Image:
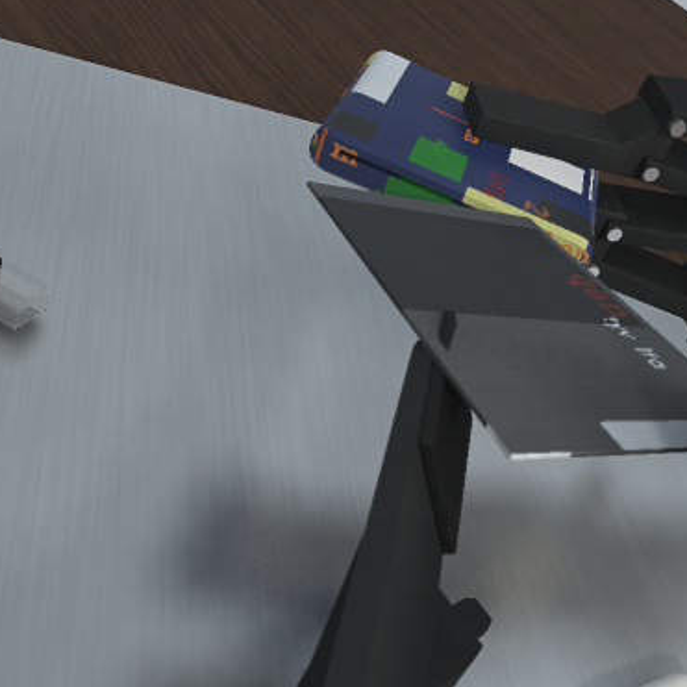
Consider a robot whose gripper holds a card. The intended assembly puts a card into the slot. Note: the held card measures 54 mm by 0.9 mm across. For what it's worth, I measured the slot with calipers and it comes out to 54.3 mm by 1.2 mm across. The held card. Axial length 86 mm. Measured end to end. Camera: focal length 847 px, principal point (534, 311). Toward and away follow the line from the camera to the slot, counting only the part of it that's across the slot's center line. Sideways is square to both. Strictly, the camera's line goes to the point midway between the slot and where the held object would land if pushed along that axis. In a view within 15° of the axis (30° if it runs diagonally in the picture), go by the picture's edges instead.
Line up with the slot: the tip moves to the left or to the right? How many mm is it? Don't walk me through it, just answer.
right, 4.4 mm
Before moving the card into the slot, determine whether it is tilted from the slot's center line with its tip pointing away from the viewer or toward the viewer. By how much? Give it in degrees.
away, 15°
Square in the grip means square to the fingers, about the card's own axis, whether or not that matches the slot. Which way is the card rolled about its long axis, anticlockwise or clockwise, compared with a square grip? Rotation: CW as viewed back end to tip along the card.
clockwise
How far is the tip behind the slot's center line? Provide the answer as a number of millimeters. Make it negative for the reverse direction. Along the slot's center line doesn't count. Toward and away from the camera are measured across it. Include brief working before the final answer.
Tip at (427, 202), slot at (449, 199)
Gap along the axis ≈ 15.9 mm
Pushed straight in, it lands at (440, 168)
Its miss has a component of 24.8 px toward the viewer
Scale that way ≈ 3.73 px/mm
Offset = 24.8 / 3.73 = 6.6 mm
Answer: -6.6
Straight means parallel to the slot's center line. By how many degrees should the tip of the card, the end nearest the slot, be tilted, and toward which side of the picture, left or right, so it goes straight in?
31° to the right
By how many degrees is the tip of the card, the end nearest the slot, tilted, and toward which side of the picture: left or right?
31° to the left
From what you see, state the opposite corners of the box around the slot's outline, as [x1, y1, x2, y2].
[344, 151, 550, 244]
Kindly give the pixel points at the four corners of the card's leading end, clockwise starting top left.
(314, 181), (524, 216), (522, 219), (312, 185)
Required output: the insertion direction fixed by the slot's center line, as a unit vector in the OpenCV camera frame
[0.10, -0.59, 0.80]
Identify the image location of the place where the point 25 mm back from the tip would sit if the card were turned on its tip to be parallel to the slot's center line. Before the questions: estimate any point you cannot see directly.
(401, 265)
